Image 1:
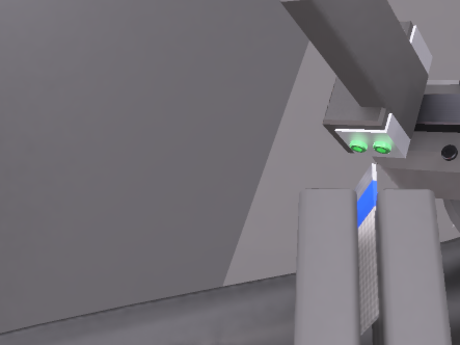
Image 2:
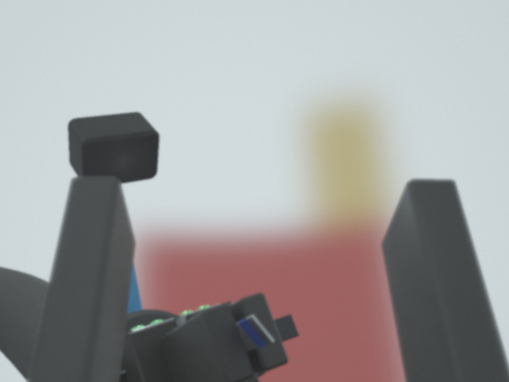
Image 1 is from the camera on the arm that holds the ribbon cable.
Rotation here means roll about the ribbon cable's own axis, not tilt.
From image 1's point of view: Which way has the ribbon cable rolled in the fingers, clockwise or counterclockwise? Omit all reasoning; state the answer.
Clockwise
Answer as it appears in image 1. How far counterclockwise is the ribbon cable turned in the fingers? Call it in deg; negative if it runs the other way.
-22
